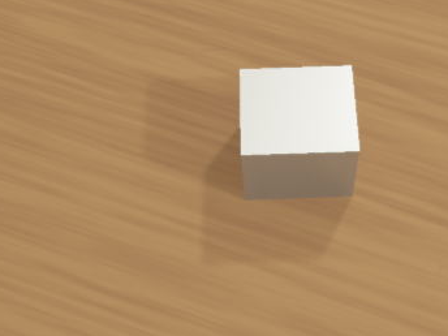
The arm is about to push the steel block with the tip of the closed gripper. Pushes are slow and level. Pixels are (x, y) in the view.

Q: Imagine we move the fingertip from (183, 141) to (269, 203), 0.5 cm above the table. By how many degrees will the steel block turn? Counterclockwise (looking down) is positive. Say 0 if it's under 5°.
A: 31
